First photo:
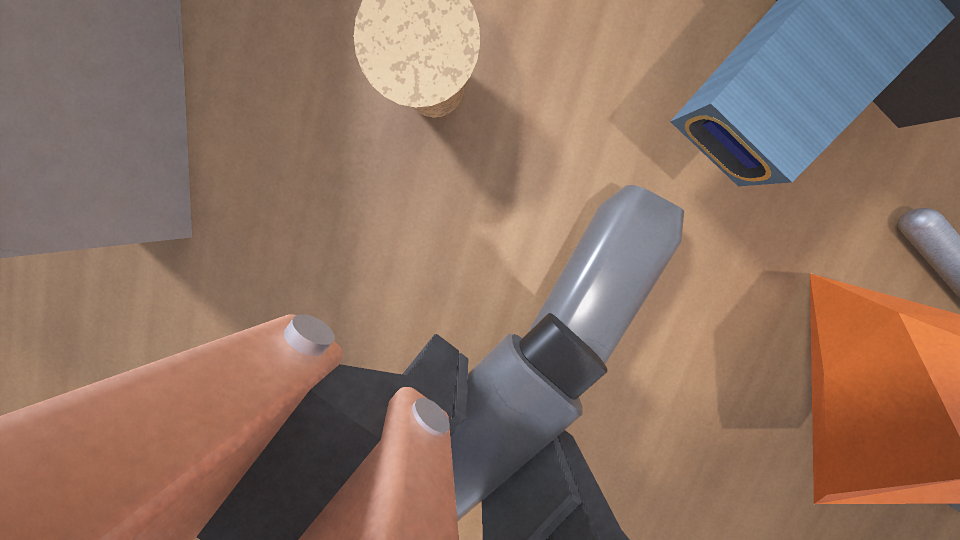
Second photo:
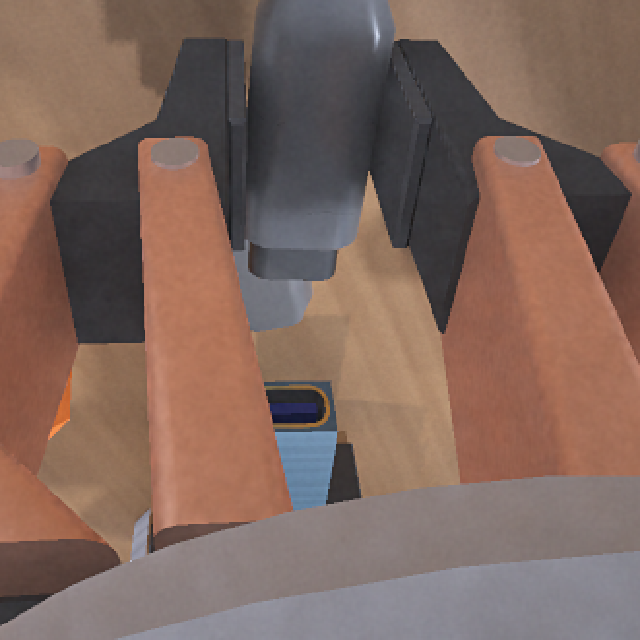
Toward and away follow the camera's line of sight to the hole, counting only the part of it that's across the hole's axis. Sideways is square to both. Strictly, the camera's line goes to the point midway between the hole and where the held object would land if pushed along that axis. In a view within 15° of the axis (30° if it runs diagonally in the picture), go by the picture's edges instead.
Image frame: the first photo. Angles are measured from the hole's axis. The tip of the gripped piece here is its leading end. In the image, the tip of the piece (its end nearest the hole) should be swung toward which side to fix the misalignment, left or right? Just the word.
left
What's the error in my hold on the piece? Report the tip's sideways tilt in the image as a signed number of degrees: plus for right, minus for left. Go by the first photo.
4°
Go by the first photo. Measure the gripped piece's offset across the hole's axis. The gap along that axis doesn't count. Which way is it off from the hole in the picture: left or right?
Right
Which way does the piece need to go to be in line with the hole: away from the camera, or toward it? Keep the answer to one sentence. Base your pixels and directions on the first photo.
It needs to go away from the camera.
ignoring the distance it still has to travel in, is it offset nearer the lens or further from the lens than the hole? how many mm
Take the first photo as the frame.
nearer the lens, 1.9 mm
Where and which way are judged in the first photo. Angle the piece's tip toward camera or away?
away
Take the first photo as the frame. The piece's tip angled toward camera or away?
toward
